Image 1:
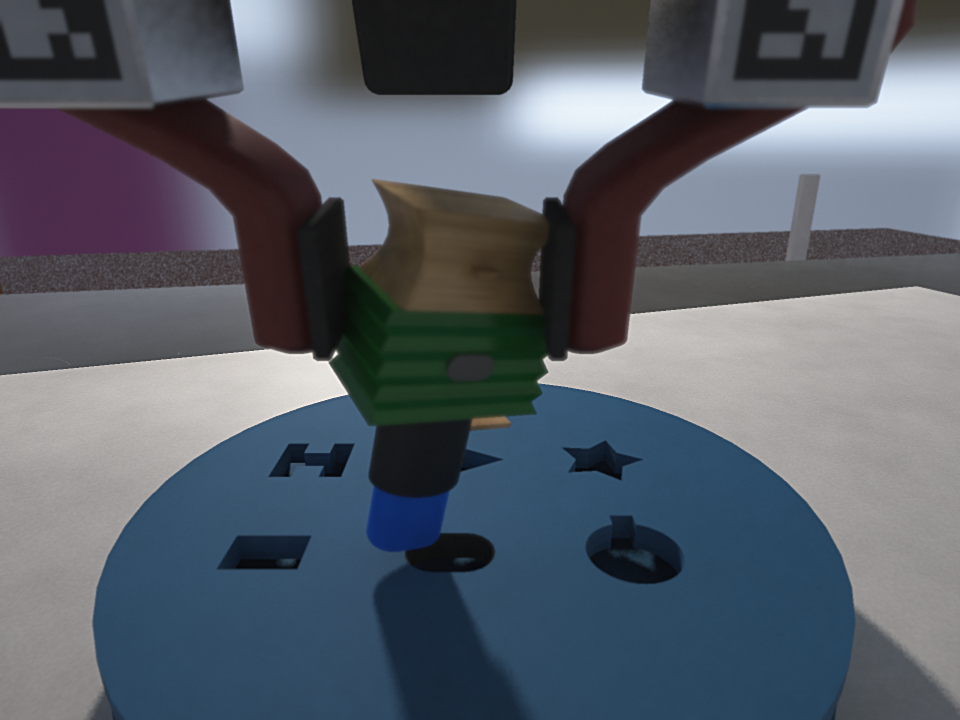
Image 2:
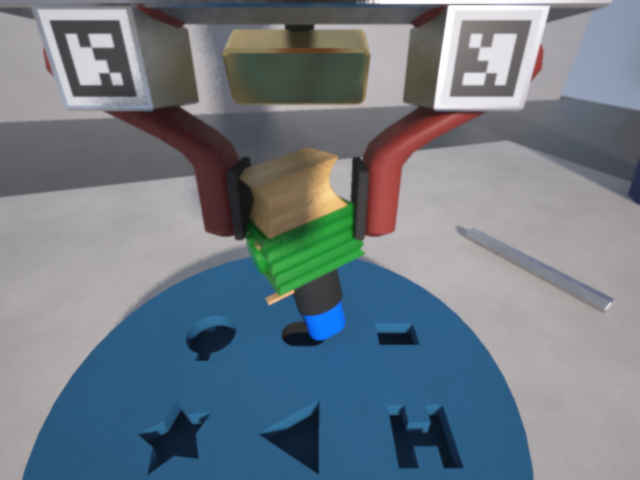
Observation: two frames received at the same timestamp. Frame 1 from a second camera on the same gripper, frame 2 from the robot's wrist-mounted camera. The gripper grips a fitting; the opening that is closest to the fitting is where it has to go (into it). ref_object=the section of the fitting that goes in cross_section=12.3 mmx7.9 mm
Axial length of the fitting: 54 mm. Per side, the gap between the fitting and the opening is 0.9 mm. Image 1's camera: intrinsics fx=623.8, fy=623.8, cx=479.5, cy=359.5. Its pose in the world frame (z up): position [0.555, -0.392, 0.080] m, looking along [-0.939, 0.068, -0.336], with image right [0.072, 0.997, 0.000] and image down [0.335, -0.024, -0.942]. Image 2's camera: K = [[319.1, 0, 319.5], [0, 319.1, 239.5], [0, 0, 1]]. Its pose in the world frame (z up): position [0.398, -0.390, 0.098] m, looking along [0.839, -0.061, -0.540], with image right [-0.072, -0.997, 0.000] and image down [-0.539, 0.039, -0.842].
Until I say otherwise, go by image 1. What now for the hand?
Tilt the fitting's back end 11.4° left and 3.9° to the far side, pivoting on its tip. Turn it 28.5° clockwise, as seen from its back end. Move the fitting 8 mm right and 1 mm to the near side. Then slide it straight in.

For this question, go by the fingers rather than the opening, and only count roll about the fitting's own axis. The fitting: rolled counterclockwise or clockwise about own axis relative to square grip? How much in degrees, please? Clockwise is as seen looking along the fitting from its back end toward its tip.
counterclockwise, 28.2°

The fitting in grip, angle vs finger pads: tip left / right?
left
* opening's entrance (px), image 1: [450, 551]
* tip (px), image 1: [403, 534]
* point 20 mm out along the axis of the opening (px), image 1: [448, 441]
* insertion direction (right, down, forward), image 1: [0.00, 0.94, 0.34]
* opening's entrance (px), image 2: [304, 333]
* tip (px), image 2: [327, 327]
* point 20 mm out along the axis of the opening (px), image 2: [302, 286]
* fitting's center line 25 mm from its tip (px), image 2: [310, 264]
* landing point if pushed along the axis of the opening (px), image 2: [327, 334]
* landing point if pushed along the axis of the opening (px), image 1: [403, 550]

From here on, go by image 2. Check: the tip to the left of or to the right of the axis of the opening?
right

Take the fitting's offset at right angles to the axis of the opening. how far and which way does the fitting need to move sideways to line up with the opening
8 mm left
